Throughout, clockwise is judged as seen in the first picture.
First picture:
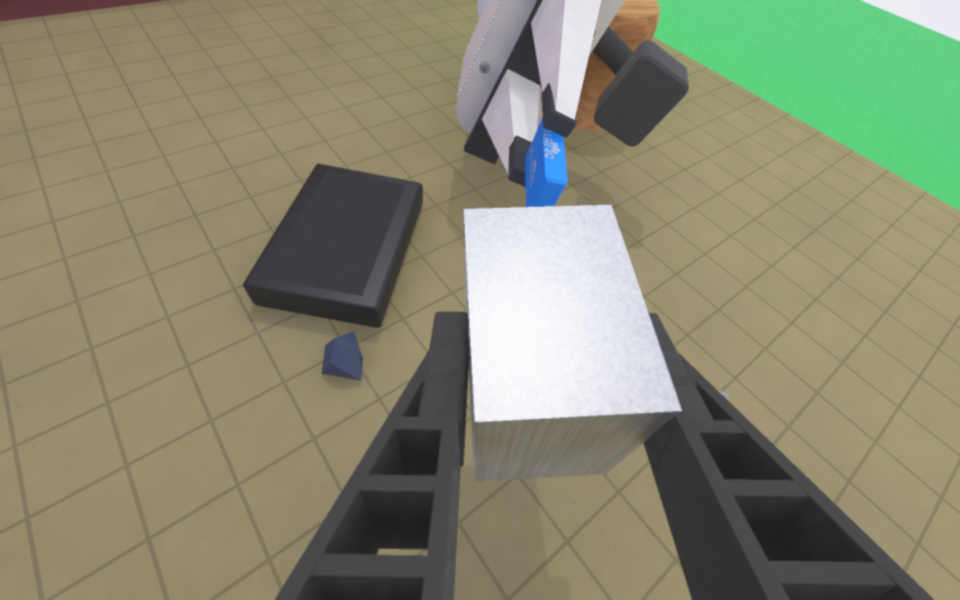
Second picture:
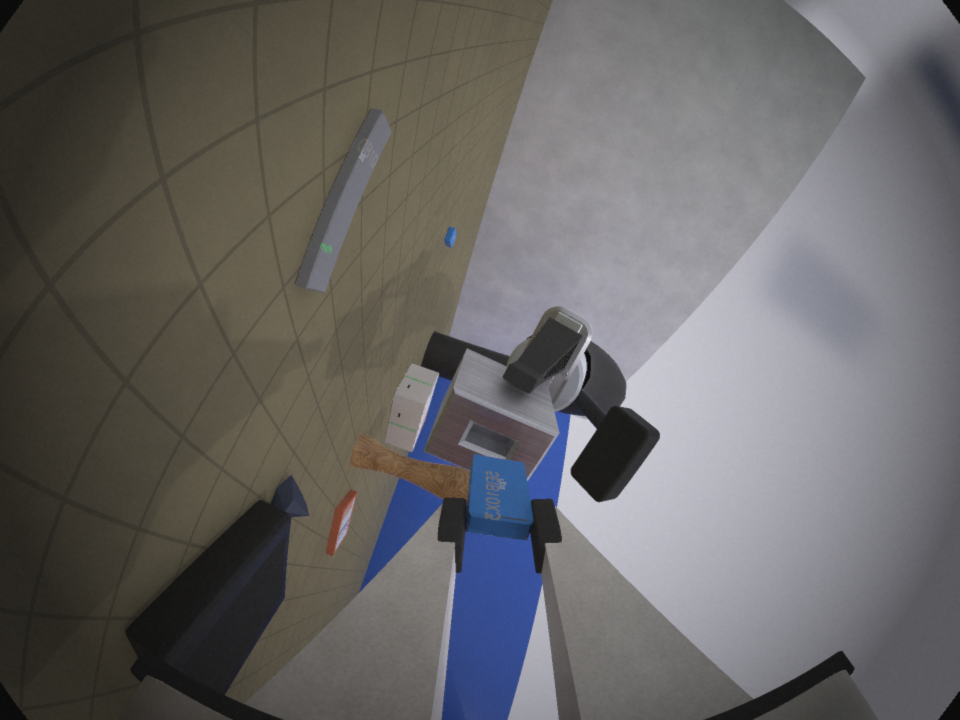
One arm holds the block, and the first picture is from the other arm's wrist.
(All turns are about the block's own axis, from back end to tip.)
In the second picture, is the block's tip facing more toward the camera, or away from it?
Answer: Away
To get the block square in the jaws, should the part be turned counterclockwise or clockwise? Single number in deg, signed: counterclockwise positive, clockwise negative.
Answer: -10
